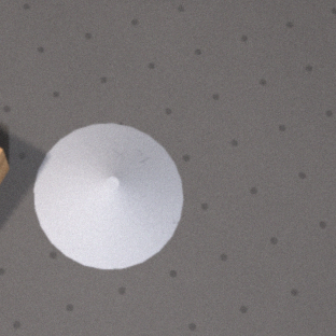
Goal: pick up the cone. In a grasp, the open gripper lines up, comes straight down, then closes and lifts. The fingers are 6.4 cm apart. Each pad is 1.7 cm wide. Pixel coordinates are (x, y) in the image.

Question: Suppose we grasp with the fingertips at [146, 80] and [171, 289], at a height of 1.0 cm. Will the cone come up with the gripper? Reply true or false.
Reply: false
